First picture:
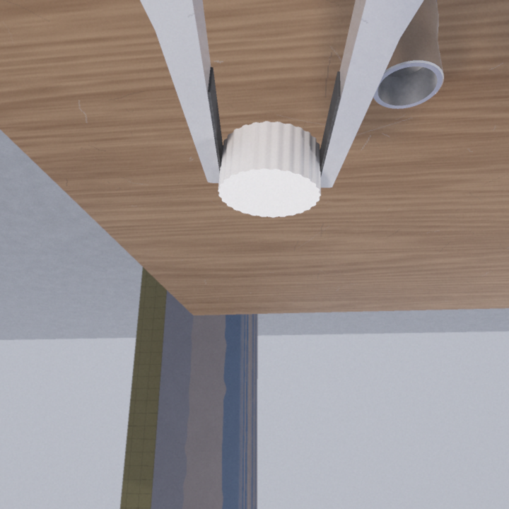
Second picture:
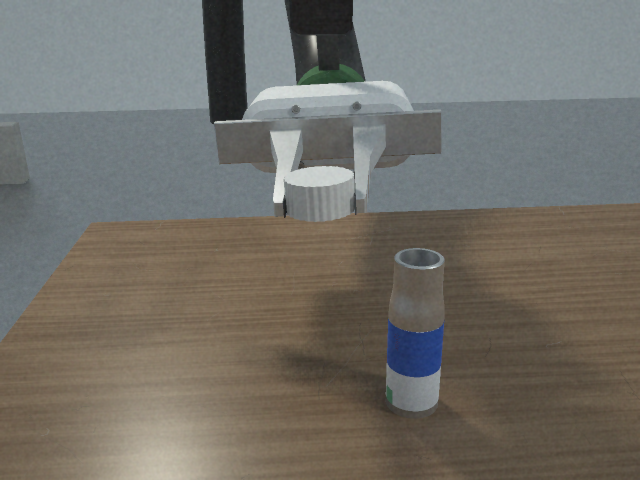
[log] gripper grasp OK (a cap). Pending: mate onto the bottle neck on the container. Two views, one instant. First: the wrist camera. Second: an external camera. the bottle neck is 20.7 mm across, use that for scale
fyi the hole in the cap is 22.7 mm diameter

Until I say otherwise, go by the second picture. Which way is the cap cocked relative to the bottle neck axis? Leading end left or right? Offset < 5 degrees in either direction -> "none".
none

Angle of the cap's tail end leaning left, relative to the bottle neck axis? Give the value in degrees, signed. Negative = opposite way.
3
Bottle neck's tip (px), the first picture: [406, 87]
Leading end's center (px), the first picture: [271, 151]
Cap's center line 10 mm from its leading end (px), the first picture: [269, 182]
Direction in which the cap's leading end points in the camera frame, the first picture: [0.05, -0.93, 0.35]
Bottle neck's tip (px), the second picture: [419, 257]
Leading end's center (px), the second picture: [320, 209]
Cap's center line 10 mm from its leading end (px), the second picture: [319, 185]
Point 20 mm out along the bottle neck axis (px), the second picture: [421, 212]
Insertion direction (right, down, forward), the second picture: [0.01, 0.92, 0.39]
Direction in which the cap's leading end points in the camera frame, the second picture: [0.06, 0.92, 0.38]
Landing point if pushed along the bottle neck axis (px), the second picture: [321, 258]
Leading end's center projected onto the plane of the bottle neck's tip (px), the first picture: [270, 89]
